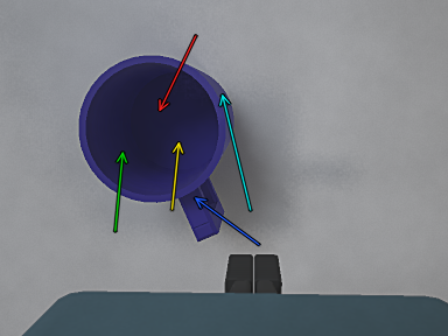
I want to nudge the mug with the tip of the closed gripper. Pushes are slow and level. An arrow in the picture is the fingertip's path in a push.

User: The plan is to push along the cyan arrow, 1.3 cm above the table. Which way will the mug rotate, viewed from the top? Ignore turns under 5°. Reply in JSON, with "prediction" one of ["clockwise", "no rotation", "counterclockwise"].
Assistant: {"prediction": "counterclockwise"}
